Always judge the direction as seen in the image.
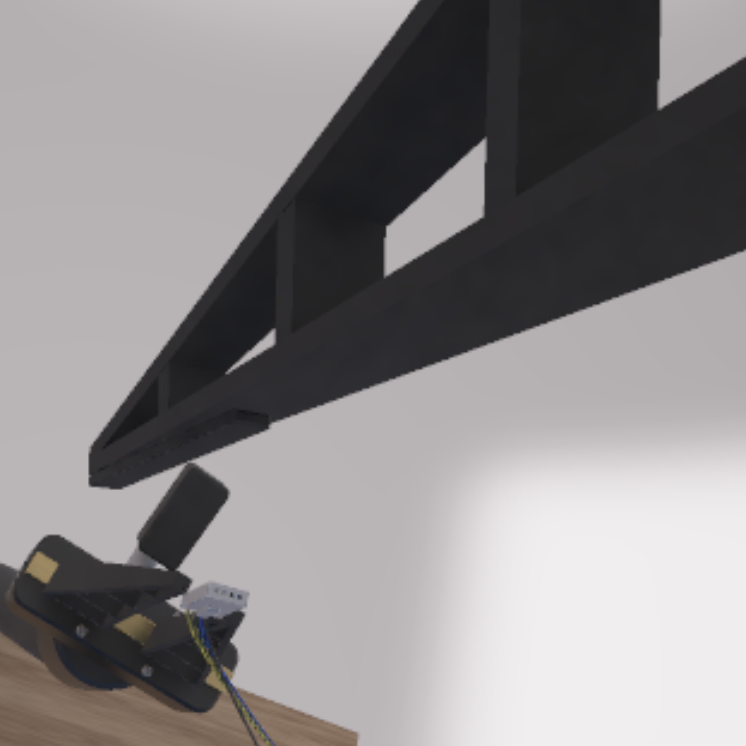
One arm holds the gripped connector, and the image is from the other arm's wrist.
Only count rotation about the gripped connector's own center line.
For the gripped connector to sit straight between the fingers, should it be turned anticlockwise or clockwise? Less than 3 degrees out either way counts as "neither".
clockwise
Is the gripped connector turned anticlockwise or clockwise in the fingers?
anticlockwise
